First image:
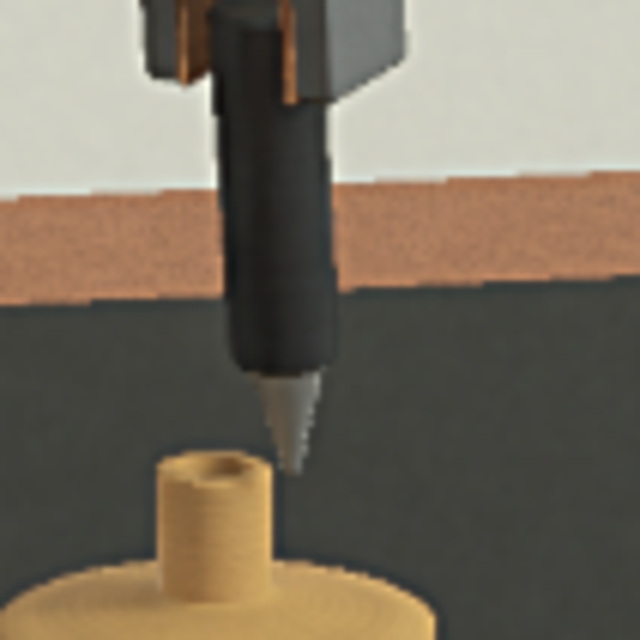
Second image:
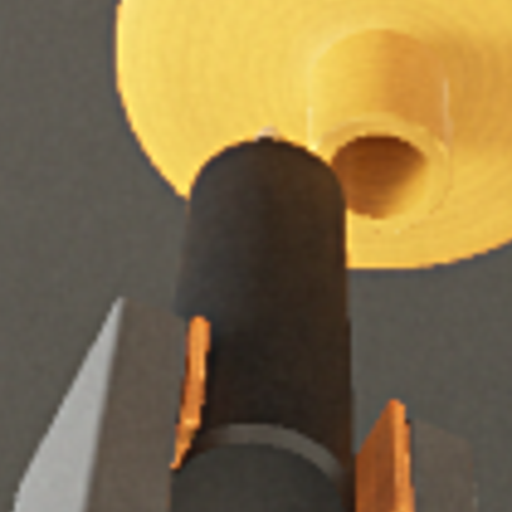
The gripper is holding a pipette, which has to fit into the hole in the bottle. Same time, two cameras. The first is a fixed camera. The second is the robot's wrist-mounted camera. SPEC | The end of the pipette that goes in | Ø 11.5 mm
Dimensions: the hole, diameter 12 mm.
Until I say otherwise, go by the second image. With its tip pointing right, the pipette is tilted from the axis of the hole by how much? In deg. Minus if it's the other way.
-1

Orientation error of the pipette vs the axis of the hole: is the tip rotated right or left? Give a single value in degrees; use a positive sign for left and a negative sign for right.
+1

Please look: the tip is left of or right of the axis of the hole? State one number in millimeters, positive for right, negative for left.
-12.4

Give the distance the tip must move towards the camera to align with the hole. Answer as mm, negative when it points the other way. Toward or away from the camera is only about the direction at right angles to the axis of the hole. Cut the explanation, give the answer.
-6.4

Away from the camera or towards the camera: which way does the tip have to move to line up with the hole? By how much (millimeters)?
6.4 mm away

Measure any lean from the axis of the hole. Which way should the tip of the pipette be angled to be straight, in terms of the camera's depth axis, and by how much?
Toward the camera, 10°
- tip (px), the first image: (291, 469)
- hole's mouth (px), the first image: (213, 466)
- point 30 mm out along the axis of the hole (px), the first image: (211, 264)
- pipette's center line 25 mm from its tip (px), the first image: (282, 307)
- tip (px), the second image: (269, 134)
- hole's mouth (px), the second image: (378, 177)
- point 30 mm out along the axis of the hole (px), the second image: (377, 353)
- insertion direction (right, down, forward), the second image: [0.03, -0.60, 0.80]
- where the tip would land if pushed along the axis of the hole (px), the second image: (270, 126)
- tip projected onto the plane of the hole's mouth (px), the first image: (291, 480)

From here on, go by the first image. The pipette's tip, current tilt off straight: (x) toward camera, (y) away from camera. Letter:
y

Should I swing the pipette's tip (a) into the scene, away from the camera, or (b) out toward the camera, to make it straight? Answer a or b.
b
